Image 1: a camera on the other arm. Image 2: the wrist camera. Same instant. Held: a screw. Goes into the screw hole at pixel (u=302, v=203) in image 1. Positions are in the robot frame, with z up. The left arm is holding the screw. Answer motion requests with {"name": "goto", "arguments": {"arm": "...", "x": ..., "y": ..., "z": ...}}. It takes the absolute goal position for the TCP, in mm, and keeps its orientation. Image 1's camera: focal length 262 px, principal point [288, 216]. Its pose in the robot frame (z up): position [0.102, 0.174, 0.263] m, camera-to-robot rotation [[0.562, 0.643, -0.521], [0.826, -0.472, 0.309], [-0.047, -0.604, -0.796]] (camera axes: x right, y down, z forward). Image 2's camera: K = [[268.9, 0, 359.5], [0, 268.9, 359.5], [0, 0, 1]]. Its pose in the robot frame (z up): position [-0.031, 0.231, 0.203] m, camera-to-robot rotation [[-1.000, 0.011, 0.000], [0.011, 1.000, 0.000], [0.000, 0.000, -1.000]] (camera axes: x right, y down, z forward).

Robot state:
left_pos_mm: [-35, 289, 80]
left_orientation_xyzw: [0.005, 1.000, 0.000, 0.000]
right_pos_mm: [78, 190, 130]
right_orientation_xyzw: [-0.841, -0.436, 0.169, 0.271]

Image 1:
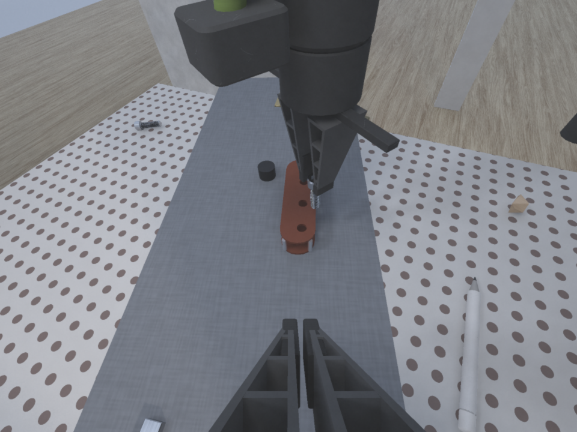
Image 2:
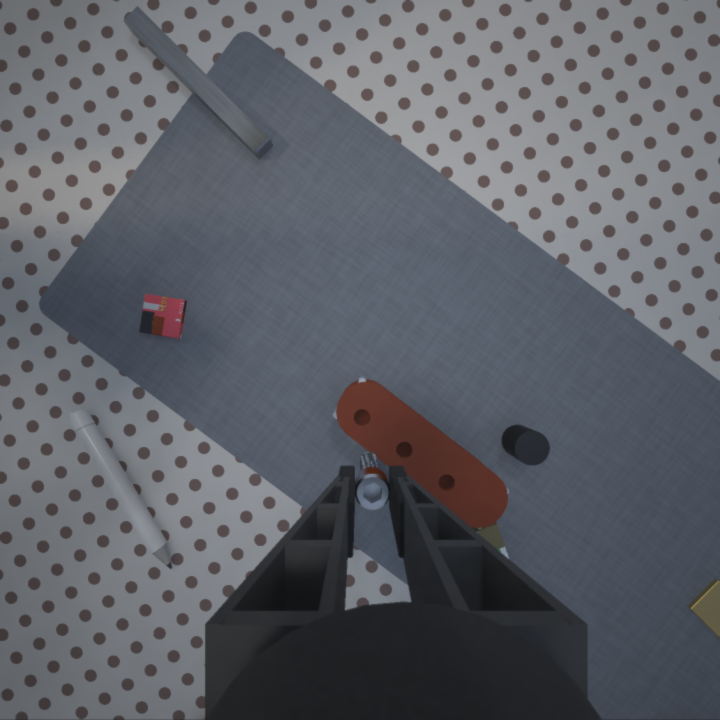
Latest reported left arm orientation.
[0.005, 1.000, 0.000, 0.000]

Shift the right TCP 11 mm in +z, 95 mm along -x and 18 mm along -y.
{"name": "goto", "arguments": {"arm": "right", "x": -17, "y": 172, "z": 141}}
